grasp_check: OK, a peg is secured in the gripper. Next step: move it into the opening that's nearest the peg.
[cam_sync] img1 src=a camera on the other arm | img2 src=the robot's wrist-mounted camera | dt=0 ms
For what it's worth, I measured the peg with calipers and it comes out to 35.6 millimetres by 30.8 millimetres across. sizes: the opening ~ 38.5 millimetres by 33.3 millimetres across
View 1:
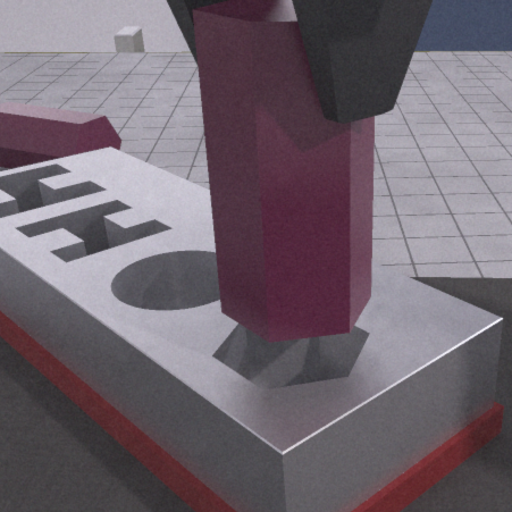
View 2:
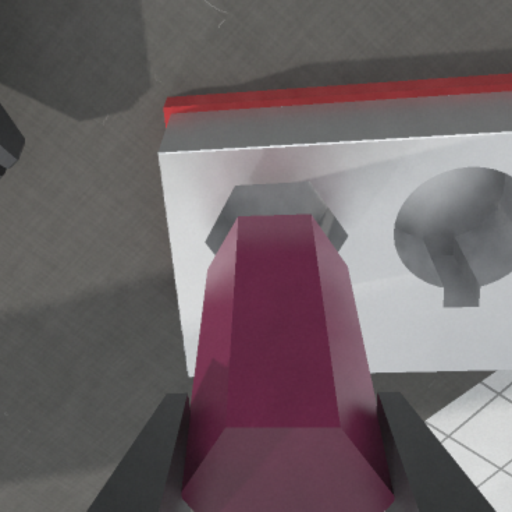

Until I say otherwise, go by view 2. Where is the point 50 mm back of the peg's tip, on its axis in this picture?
[283, 424]
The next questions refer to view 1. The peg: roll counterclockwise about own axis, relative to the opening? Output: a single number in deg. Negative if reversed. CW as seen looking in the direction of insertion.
-1
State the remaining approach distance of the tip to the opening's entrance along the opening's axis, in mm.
10.3 mm
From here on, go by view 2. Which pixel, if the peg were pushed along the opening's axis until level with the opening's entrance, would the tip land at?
[275, 246]
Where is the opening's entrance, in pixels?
[275, 239]
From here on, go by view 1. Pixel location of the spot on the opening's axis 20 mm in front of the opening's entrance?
[288, 270]
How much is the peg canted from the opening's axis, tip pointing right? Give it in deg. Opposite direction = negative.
-1
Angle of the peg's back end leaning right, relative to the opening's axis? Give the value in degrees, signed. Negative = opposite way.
1
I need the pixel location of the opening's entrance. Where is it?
[293, 344]
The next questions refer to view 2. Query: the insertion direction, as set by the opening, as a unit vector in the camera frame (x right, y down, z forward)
[0.08, -0.38, 0.92]
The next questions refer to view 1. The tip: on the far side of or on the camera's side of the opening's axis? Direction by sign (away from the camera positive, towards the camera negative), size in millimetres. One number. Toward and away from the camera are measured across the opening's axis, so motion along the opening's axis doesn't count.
1.2
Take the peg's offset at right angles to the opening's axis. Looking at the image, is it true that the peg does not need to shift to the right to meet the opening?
Yes
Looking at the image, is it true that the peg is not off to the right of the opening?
No
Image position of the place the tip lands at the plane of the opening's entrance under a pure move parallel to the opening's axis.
[300, 341]
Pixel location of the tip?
[298, 304]
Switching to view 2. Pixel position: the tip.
[276, 267]
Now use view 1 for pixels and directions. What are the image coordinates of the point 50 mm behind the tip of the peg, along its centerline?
[290, 88]
